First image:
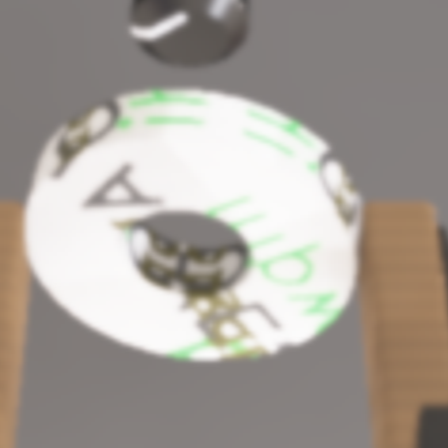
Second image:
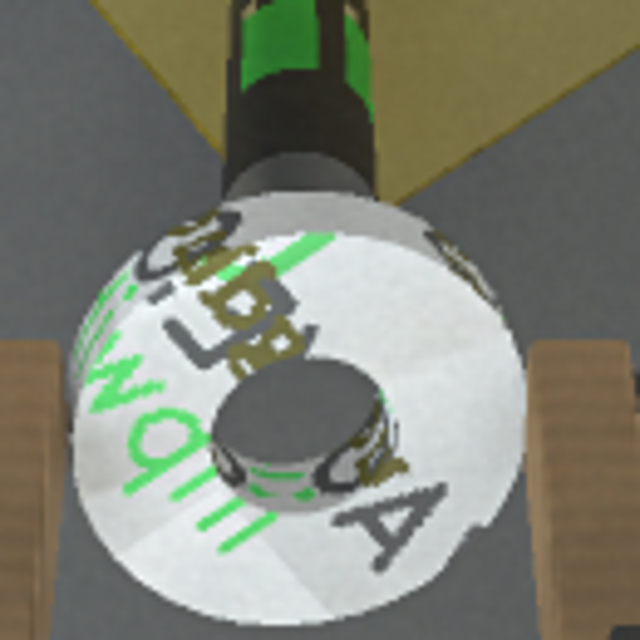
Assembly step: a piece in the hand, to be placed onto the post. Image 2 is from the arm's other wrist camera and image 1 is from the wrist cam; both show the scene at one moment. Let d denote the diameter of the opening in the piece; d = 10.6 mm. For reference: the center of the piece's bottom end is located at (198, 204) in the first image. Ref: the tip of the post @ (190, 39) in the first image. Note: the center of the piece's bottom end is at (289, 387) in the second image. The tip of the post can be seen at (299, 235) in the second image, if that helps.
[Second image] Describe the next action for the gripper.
Tilt the piece's tail end 8° left, pivoting on its leading end. Move the piece 0.6 mm right. Then slide it straight on.
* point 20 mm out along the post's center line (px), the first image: (190, 211)
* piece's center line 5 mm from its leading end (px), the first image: (188, 251)
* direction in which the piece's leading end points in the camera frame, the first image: [0.14, -0.71, 0.69]
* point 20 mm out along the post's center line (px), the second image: (300, 399)
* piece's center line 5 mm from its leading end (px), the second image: (301, 433)
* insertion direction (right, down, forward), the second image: [0.00, -0.48, 0.88]
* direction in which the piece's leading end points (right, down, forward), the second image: [-0.14, -0.48, 0.87]
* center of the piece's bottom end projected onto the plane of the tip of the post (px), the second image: (289, 232)
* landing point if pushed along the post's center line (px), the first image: (197, 40)
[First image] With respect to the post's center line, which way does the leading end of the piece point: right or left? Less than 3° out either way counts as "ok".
right
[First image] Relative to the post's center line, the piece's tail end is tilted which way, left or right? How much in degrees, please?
left, 8°
